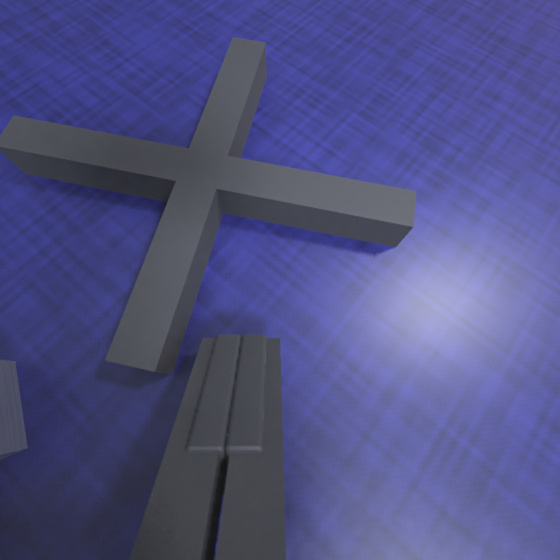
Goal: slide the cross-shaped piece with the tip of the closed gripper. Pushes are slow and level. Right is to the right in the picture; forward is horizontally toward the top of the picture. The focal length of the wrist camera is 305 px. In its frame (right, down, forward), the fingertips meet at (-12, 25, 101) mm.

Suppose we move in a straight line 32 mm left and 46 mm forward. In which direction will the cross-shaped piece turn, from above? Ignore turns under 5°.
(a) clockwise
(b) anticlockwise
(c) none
a

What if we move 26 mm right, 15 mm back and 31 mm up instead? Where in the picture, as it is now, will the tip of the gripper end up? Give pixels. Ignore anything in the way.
(342, 410)

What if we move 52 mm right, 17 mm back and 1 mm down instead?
(403, 409)

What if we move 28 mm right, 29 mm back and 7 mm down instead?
(328, 449)

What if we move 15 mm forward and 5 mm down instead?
(245, 314)
